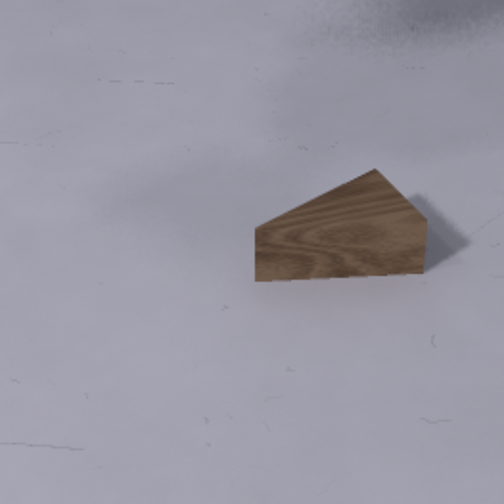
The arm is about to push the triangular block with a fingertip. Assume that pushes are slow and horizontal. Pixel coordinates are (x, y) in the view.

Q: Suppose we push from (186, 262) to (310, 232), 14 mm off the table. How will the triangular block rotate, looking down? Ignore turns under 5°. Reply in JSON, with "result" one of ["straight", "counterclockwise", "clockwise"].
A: {"result": "straight"}
